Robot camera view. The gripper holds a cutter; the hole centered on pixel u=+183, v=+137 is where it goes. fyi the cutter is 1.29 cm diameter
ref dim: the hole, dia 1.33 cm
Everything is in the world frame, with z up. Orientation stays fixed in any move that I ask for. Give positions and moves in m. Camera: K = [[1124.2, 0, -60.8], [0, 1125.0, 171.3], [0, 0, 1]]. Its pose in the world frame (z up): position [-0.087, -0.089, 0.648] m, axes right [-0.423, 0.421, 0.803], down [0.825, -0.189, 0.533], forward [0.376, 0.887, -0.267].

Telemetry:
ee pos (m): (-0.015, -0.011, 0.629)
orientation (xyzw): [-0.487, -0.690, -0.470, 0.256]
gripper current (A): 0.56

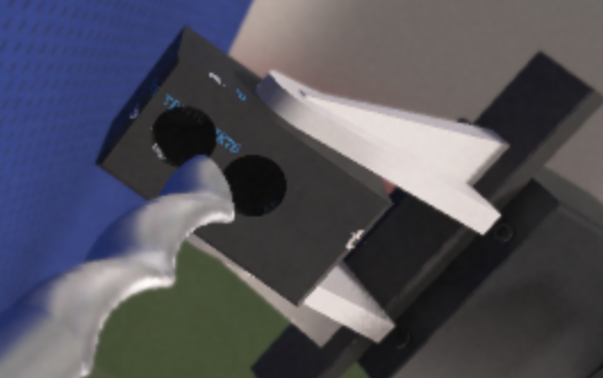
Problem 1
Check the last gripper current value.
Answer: 0.56 A
